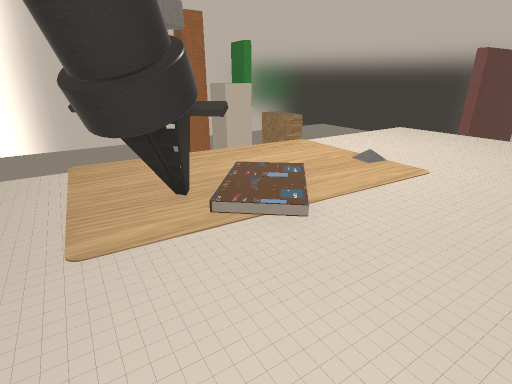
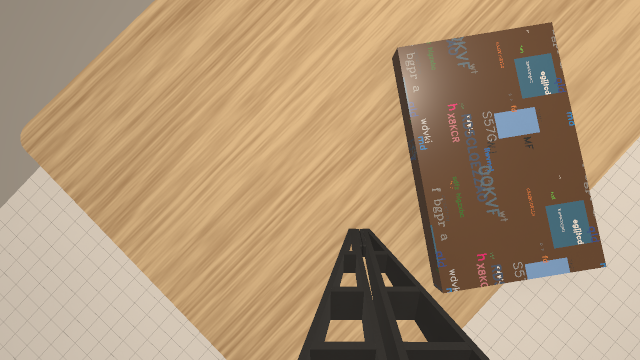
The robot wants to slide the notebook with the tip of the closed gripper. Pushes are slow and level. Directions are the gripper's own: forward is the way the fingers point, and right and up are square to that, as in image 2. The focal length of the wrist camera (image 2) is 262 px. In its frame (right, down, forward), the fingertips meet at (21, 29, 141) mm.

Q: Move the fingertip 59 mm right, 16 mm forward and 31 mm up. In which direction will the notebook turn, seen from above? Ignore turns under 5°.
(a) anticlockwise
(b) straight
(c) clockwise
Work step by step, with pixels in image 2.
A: The push goes from (358, 234) to (466, 168).
In image 2, it goes mostly right.
The center of mass is at (492, 155).
The push's line passes through the center of mass.
Pushing right, through the center of mass, slides it with almost no turn.
Answer: b

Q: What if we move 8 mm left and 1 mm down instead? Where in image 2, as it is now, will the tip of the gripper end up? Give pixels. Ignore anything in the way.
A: (343, 235)

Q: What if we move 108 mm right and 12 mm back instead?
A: (581, 247)

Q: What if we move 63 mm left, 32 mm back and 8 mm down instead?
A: (224, 291)

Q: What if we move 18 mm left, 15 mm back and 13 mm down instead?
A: (325, 274)

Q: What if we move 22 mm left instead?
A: (317, 234)

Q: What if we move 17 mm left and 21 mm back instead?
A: (328, 261)
